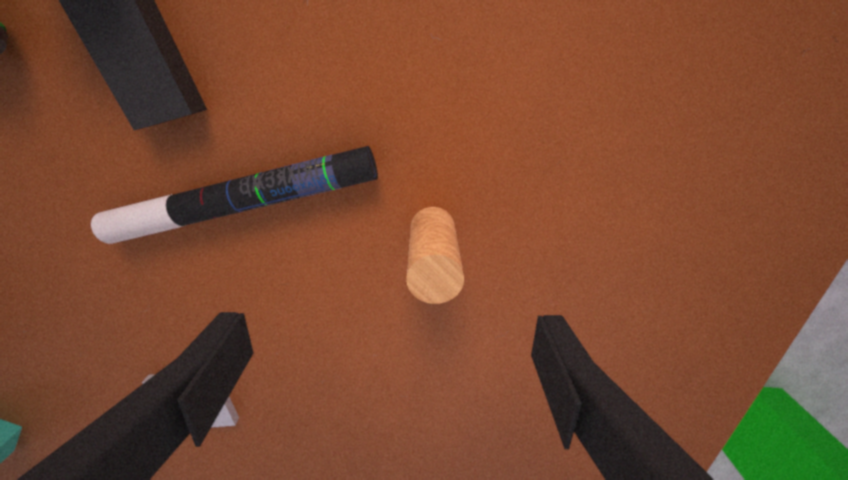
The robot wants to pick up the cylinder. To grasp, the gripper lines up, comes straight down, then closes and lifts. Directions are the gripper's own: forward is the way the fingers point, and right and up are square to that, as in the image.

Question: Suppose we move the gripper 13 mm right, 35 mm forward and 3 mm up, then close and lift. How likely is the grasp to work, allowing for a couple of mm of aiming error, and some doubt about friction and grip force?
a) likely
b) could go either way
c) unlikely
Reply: a

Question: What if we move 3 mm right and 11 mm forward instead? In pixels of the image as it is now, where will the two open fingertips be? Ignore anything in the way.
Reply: [271, 312] and [535, 315]

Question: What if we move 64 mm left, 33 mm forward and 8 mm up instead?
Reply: [122, 263] and [359, 265]

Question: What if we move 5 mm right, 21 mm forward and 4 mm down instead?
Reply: [286, 306] and [530, 308]

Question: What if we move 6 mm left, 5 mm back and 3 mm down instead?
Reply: [226, 349] and [517, 352]
